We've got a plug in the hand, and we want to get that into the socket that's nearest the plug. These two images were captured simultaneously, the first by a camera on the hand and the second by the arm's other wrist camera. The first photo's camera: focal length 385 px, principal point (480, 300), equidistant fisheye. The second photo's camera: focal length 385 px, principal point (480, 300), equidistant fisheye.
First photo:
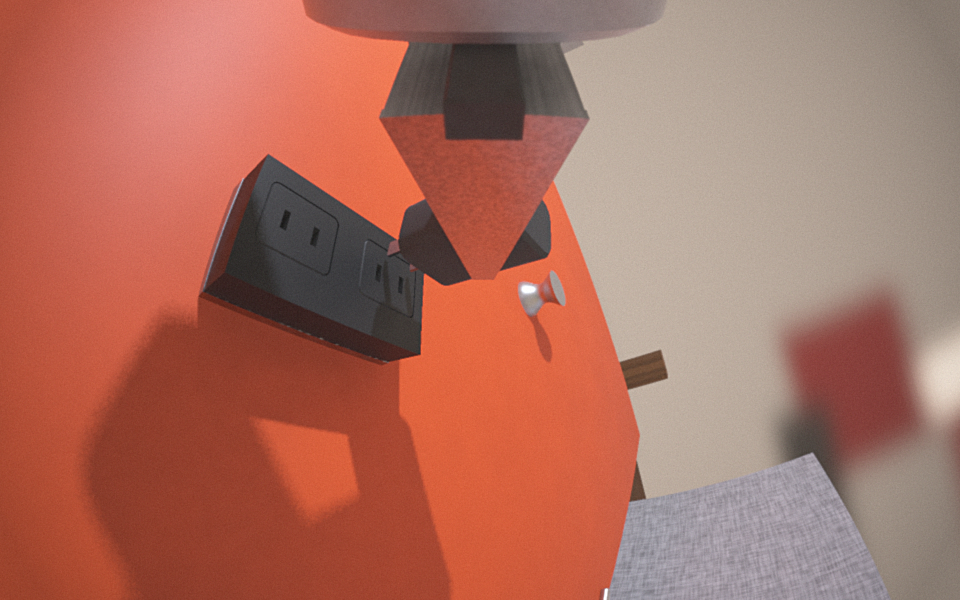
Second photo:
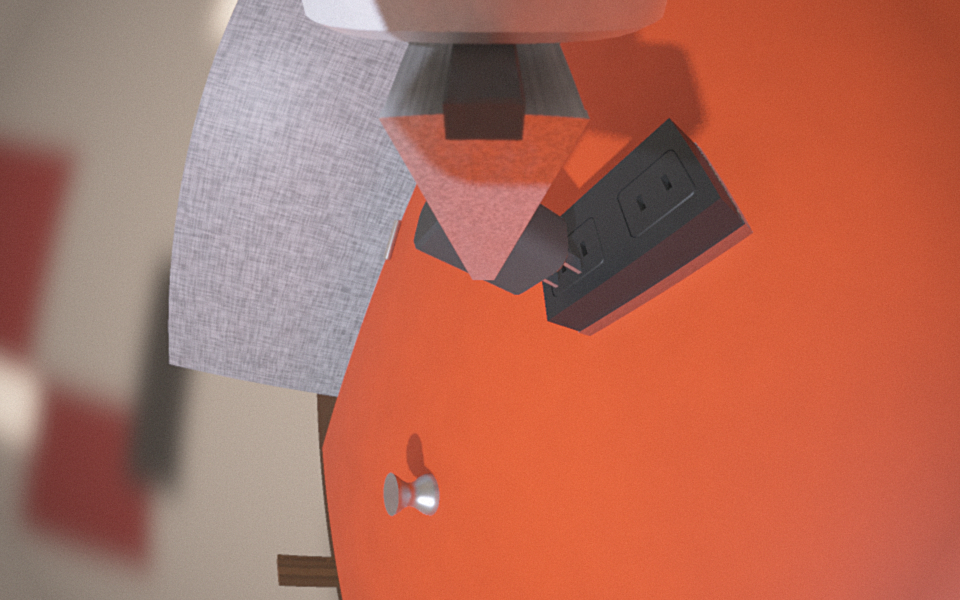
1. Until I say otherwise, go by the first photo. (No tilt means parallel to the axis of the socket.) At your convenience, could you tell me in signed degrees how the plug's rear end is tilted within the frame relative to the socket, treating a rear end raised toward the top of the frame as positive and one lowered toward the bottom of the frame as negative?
-2°
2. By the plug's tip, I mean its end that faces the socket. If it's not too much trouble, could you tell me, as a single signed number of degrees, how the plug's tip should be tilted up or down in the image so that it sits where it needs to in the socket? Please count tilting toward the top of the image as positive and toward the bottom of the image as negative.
-2°
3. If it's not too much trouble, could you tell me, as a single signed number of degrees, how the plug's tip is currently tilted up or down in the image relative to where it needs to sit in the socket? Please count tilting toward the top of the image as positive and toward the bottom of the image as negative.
+2°
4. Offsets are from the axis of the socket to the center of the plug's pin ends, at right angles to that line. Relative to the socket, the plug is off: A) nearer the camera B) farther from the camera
B
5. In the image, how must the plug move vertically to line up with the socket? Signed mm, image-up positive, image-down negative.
-6.4 mm
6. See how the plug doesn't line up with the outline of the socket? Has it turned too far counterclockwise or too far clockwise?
clockwise
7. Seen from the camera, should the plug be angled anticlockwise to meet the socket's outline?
Yes
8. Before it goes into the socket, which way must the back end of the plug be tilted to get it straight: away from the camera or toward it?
The back end must be tilted 5° away from the camera.
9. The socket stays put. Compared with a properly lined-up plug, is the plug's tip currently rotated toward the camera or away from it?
The tip is rotated 5° away from the camera.
